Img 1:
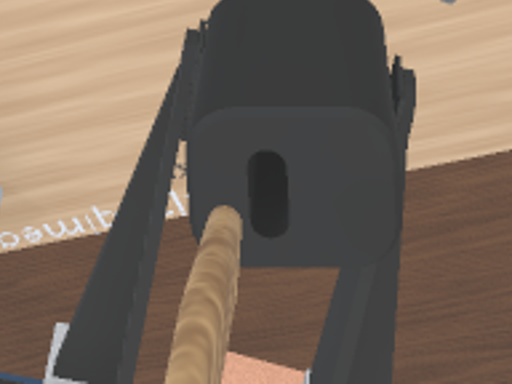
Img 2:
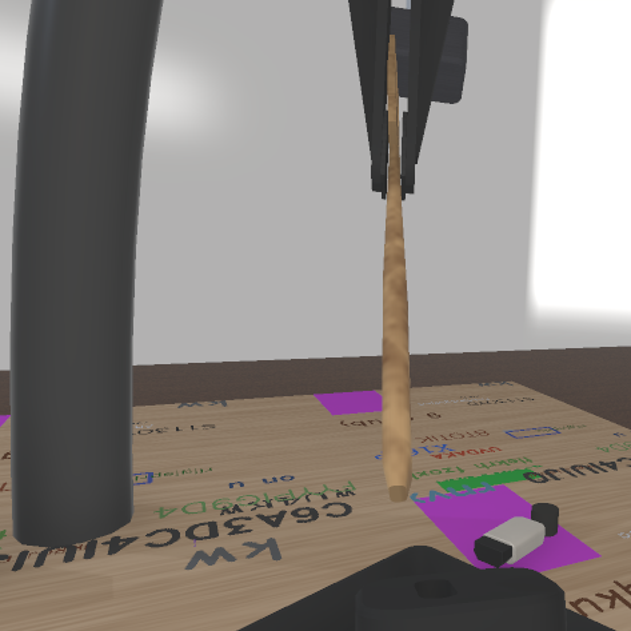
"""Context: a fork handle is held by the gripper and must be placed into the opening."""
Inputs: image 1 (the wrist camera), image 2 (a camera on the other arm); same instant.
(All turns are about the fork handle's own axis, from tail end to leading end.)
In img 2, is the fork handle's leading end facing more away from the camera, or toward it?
Toward
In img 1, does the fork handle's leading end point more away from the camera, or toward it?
Away
